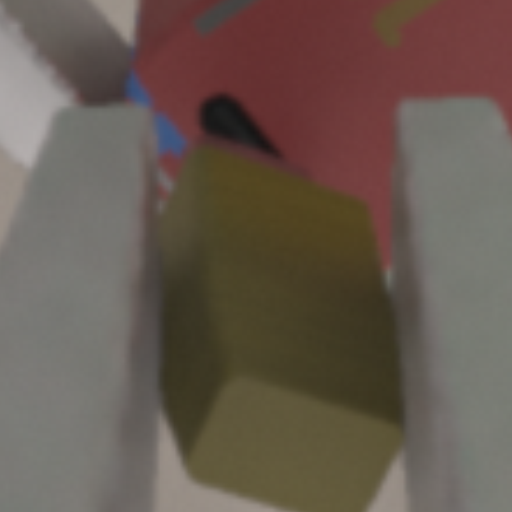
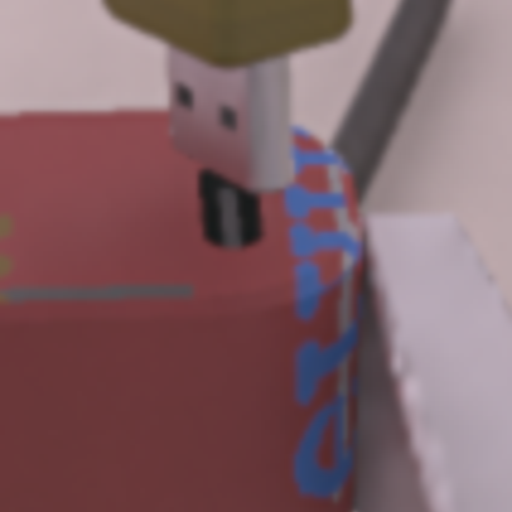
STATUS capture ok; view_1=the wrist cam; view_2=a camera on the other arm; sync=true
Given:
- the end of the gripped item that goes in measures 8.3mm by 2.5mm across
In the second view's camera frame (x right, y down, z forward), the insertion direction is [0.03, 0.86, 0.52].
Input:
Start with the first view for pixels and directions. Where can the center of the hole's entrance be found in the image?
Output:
[250, 153]
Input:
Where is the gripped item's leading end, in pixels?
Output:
[249, 167]
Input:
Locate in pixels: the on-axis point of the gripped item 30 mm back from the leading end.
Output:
[294, 452]
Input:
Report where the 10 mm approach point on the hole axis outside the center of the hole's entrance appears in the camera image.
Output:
[250, 227]
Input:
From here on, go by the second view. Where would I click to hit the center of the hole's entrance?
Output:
[230, 204]
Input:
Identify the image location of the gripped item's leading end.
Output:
[231, 166]
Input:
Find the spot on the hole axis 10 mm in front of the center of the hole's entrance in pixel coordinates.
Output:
[230, 9]
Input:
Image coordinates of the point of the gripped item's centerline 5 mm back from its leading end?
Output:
[227, 66]
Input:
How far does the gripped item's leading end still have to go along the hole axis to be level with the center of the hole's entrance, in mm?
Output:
2 mm
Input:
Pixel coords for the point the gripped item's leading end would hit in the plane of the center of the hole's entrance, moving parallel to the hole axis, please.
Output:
[231, 205]
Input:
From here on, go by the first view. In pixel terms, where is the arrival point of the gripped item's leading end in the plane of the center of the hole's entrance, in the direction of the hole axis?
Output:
[249, 152]
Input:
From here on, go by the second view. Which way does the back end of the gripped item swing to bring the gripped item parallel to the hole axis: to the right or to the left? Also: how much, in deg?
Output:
Right, 2 degrees
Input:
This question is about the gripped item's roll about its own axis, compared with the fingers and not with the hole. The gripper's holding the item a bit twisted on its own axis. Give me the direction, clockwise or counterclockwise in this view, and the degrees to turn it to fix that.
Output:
Counterclockwise, 24°
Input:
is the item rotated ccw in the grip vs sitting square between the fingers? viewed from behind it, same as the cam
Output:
no
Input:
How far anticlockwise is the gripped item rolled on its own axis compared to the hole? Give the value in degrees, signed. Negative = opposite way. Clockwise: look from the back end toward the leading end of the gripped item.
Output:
31
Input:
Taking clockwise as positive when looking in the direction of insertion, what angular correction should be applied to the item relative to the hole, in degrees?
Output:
31°
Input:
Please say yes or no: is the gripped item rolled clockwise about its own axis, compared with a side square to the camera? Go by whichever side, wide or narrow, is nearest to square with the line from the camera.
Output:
No
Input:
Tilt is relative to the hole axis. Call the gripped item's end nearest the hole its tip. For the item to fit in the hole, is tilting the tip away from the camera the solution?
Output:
Yes
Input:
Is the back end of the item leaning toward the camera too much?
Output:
No
